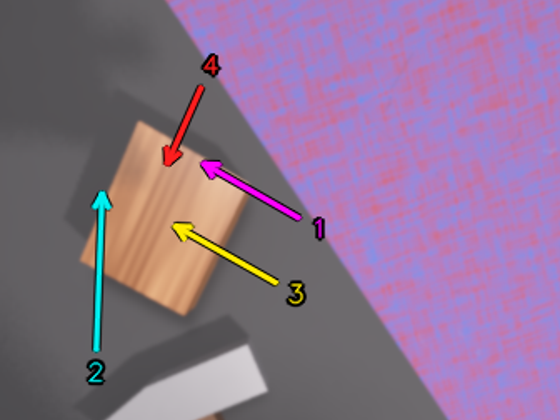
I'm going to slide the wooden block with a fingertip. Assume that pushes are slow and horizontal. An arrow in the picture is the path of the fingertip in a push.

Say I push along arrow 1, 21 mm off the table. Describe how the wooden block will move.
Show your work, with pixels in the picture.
The push goes from (298, 217) to (204, 163).
In the picture, it goes mostly left.
The center of mass is at (169, 223).
The push's line passes above the center of mass.
Pushing left, above the center of mass, turns it counterclockwise.
Answer: It slides, and turns counterclockwise by about 30° (seen from above).
